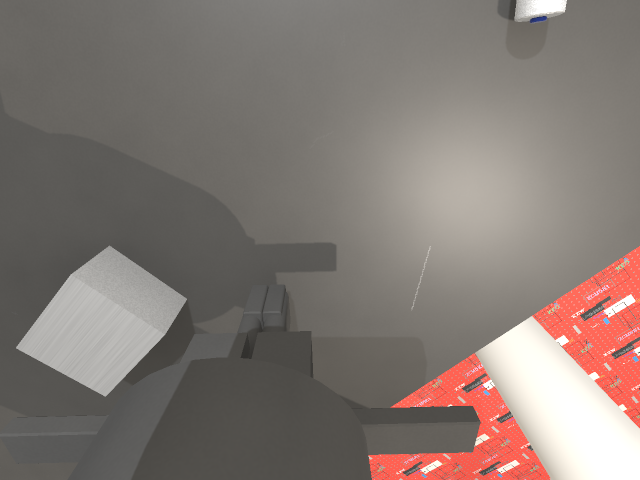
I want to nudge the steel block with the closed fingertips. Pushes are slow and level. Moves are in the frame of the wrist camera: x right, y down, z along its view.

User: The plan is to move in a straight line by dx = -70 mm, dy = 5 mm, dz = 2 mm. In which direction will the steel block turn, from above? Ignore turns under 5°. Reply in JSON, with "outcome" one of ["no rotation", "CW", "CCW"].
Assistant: {"outcome": "no rotation"}

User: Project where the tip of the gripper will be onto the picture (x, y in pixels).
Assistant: (121, 317)
